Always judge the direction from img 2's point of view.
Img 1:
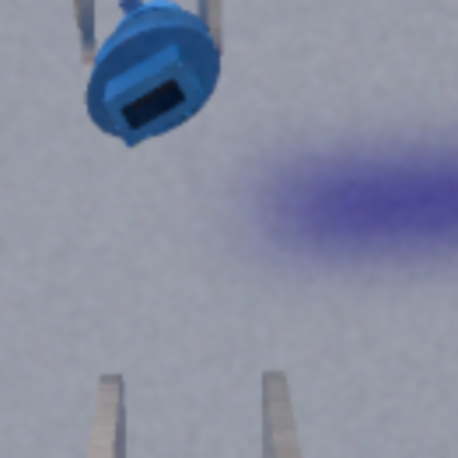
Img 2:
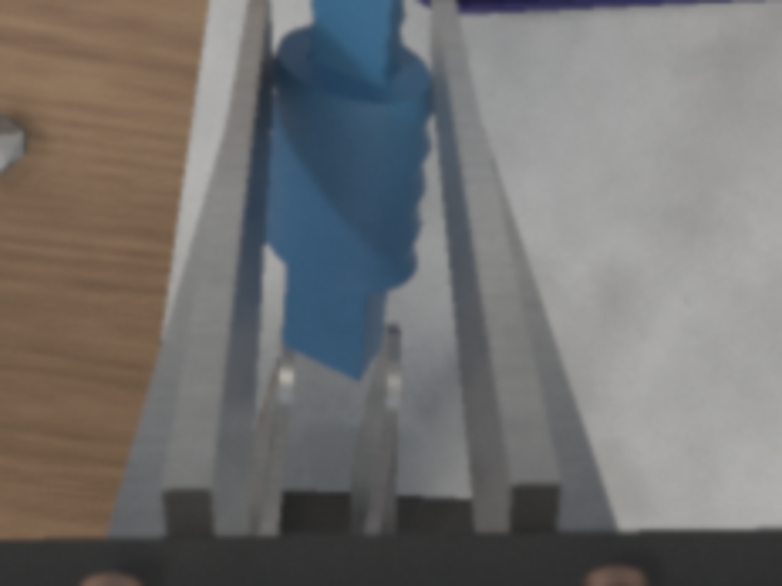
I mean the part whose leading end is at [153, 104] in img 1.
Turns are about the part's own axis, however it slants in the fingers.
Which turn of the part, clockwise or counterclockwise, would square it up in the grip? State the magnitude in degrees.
29° counterclockwise
